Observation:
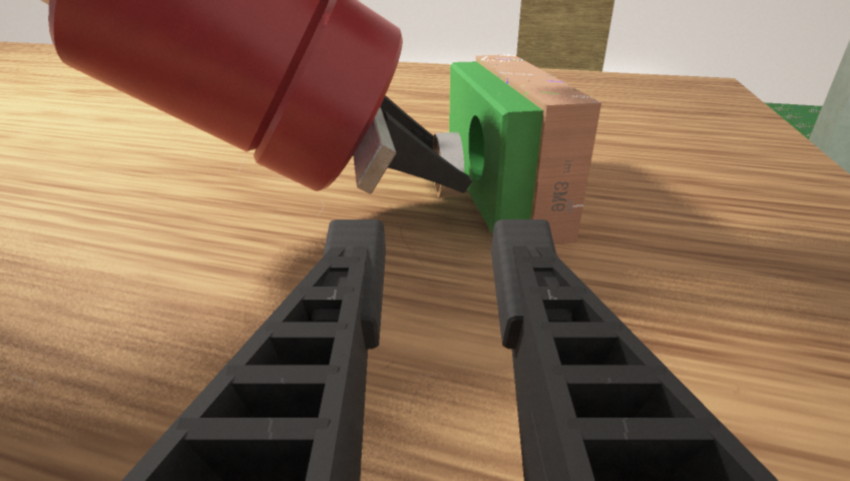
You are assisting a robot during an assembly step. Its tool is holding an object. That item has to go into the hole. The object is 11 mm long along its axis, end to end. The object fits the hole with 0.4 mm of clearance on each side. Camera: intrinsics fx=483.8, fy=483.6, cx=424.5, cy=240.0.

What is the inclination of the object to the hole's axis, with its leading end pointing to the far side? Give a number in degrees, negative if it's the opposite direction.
-2.2
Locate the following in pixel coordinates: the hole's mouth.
(475,148)
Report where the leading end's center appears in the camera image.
(458,164)
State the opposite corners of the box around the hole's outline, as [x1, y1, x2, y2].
[468, 115, 484, 180]
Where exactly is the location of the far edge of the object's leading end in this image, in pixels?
(453,164)
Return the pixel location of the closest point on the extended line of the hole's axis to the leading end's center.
(455,149)
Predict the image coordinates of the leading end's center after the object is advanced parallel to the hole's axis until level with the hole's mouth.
(478,162)
